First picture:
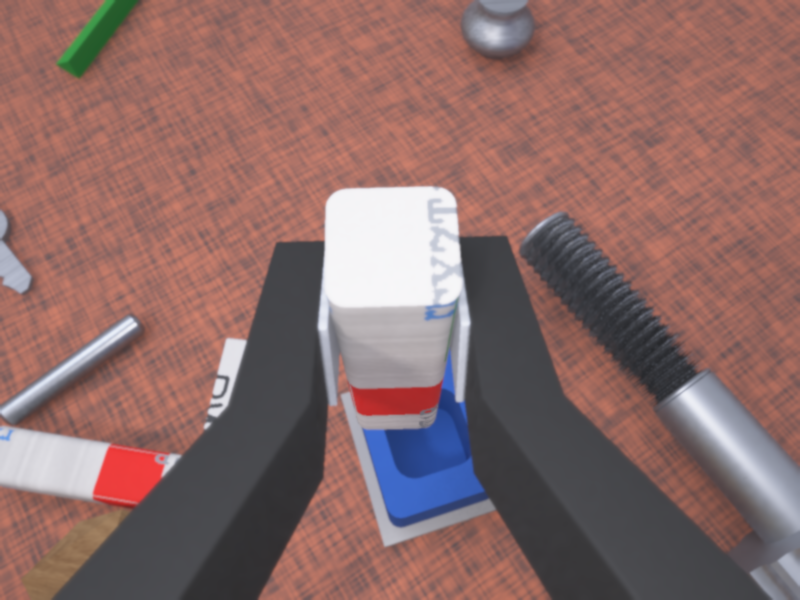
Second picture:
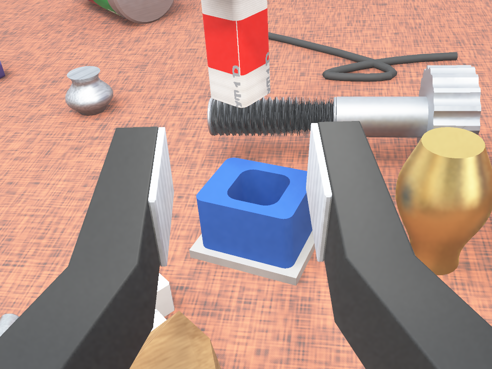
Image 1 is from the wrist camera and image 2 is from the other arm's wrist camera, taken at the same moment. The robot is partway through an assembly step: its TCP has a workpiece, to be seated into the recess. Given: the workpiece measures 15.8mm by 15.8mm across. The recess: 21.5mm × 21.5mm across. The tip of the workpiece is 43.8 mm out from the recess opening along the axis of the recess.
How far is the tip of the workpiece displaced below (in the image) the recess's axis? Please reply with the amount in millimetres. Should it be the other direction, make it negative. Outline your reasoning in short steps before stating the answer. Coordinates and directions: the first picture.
Leading end at [395, 390], recess at [427, 432]
Gap along the axis ≈ 43.8 mm
Pushed straight in, it lands at [396, 438]
Its miss has a component of 6.8 px toward the bottom of the picture
Scale that way ≈ 3.77 px/mm
Offset = 6.8 / 3.77 = 1.8 mm
Answer: 1.8
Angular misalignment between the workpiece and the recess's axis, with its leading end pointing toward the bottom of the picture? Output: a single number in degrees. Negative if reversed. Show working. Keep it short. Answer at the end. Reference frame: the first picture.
Leading end at [395, 390]
50 mm back along its center line: [393, 285]
If it were straight, that would be at [392, 282]
The difference has a component of 2.9 px toward the bottom of the picture
At about 6.75 px/mm, that's 2.9 / 6.75 = 0.4 mm
Its back end leans asin(0.4 / 50) = 0° that way
Answer: 0
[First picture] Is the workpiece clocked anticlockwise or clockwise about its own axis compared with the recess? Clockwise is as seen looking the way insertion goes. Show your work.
Across its leading end, its midline runs from [356, 391] to [434, 389]
Matched to the recess, that would run from [358, 401] to [432, 379]
So it's rolled about 16° clockwise
Answer: clockwise
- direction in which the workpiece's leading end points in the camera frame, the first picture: [0.00, 0.39, 0.92]
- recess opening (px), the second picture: [258, 186]
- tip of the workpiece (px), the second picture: [240, 94]
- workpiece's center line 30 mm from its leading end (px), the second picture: [234, 5]
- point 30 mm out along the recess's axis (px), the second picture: [254, 119]
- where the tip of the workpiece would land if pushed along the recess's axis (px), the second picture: [248, 198]
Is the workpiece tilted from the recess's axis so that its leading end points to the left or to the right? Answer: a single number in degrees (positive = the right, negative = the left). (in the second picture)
0
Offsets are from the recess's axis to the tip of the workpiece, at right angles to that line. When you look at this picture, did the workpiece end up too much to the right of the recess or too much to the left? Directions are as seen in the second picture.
left
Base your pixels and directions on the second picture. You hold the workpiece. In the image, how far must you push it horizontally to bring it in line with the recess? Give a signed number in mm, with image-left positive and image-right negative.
-4.2 mm
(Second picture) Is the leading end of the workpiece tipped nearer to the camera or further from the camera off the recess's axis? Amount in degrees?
0°
